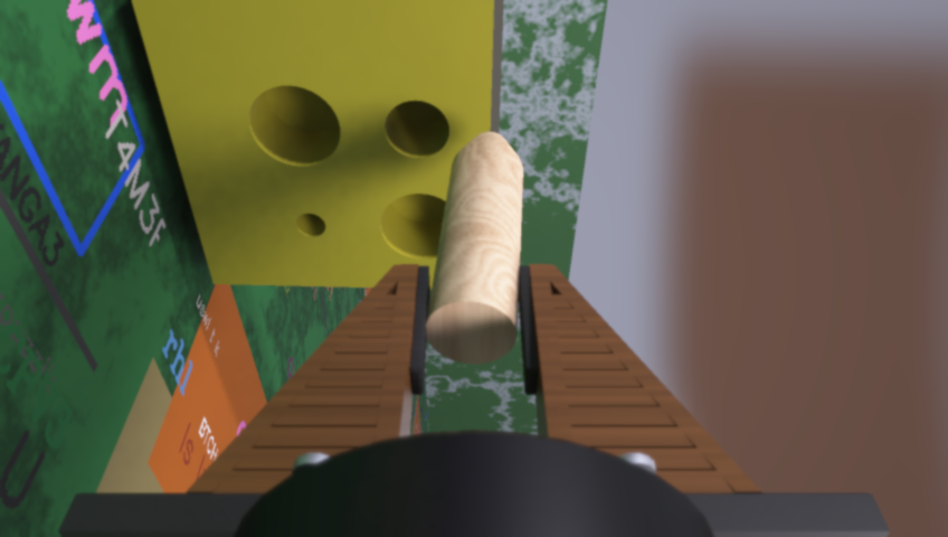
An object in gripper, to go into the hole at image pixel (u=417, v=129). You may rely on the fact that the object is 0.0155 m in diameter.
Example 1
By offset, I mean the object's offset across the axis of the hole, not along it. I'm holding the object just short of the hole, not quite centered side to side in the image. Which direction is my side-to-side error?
Rightward.

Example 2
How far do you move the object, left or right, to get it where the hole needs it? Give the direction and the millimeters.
17.2 mm left

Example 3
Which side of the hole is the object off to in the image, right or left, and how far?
Right, 17.2 mm

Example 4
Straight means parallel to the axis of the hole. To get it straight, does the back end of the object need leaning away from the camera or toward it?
Toward the camera

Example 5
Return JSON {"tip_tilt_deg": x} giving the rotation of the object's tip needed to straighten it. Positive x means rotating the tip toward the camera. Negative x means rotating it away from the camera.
{"tip_tilt_deg": -2}

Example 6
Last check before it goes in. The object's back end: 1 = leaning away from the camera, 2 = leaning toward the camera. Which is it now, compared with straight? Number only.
1

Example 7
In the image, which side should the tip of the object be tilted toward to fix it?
Left

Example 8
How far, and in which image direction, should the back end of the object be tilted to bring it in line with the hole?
3° to the right

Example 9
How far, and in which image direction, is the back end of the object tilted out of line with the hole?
3° to the left

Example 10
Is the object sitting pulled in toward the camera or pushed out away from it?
Pulled in toward the camera, 4.6 mm.
